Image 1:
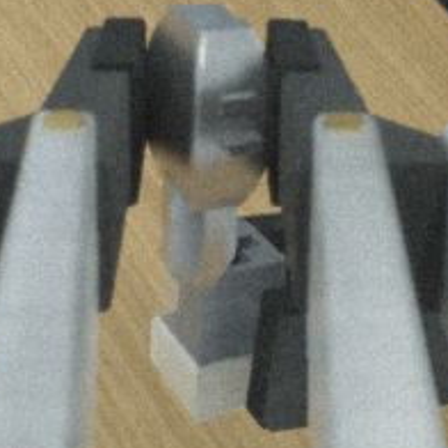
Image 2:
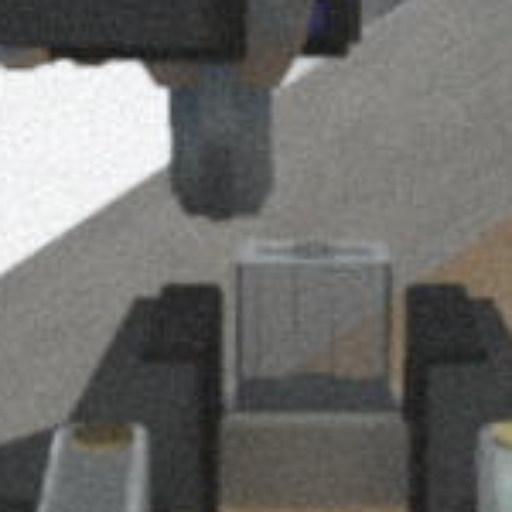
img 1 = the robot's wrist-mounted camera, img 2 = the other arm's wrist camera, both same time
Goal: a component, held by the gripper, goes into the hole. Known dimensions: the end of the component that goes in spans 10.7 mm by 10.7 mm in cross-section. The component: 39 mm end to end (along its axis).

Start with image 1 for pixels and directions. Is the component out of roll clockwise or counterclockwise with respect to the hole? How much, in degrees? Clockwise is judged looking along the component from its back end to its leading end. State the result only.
2° clockwise
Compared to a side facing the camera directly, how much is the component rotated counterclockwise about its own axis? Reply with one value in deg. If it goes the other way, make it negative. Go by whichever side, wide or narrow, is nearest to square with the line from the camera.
25
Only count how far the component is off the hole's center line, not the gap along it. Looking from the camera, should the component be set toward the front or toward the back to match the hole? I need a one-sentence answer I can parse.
It should be set toward the back.
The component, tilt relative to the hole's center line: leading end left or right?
Left
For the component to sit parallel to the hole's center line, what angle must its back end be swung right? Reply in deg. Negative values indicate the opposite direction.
-2
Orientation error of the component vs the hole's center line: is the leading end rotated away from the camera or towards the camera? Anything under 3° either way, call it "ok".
ok
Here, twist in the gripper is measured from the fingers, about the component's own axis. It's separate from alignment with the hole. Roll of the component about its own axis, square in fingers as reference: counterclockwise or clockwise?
Counterclockwise
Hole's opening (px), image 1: (224, 247)
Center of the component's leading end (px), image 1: (197, 275)
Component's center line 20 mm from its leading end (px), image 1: (203, 147)
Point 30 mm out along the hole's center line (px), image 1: (226, 68)
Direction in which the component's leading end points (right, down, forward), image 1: [-0.05, 0.97, 0.24]
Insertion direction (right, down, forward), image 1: [-0.02, 0.97, 0.25]
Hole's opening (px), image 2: (313, 250)
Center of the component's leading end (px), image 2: (222, 215)
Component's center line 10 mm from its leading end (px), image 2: (221, 119)
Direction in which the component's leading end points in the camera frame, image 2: [0.01, 0.98, 0.17]
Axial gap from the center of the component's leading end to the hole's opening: 2.4 mm
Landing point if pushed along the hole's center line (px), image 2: (222, 238)
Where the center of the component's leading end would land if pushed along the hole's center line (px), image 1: (196, 289)
